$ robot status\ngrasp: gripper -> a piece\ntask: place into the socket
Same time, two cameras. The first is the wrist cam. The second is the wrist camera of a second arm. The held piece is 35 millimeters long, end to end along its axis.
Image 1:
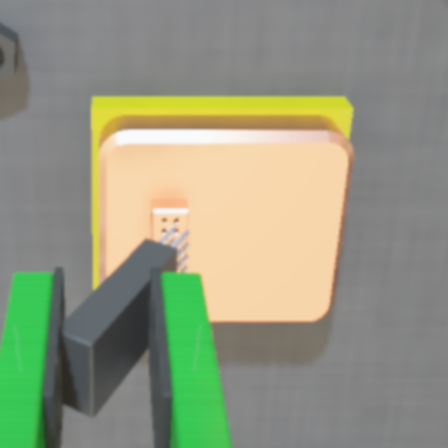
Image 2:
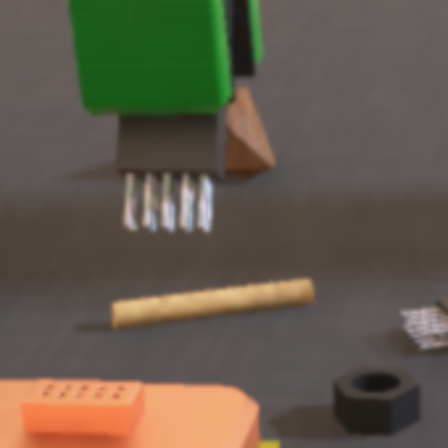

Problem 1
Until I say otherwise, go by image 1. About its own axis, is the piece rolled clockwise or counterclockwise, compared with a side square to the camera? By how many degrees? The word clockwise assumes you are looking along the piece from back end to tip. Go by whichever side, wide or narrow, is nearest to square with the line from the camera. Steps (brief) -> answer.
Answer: Across its tip, its midline runs from [171, 250] to [189, 256]
Square to the camera, that would run from [172, 247] to [187, 260]
So it's rolled about 31° counterclockwise
Final answer: 31° counterclockwise

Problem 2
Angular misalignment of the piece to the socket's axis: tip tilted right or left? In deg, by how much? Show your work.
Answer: Tip at [180, 253]
30 mm back along its center line: [91, 355]
If it were straight, that would be at [198, 374]
The difference has a component of 104.5 px left
At about 6.84 px/mm, that's 104.5 / 6.84 = 15.3 mm
Its back end leans asin(15.3 / 30) = 31° that way, so its tip points right
Final answer: 31° right

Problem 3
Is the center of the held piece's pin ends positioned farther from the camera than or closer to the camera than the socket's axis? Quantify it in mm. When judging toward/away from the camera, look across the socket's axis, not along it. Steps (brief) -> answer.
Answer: Image 1: tip at [180, 253], socket at [169, 241]
Image 2: tip at [167, 228], socket at [82, 390]
Let g be the gap along the axis, d the offset away from image 1's camera, and s the offset to the right in image 1
s ≈ 1.7 mm
In image 1 it looks 2.4 mm out along the axis: 0.55 g + 0.83 d - 0.01 s = 2.4
In image 2 it looks 21.4 mm out along the axis: 0.92 g + 0.06 d - 0.39 s = 21.4
Solving: g = 24.9 mm, d = -13.6 mm
Final answer: 13.6 mm closer

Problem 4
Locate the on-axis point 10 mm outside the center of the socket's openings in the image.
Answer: [173, 268]

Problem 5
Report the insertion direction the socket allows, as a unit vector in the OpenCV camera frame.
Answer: [0.00, -0.37, 0.93]

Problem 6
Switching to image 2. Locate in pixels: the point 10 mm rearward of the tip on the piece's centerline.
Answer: [171, 158]

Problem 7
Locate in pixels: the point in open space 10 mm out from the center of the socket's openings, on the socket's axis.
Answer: [76, 326]

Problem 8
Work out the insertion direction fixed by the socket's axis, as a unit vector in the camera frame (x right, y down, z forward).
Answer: [-0.03, 0.93, 0.37]

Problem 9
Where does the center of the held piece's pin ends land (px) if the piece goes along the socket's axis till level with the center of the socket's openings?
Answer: [178, 392]

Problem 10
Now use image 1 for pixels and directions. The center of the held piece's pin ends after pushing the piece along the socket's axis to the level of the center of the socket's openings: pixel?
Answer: [169, 185]
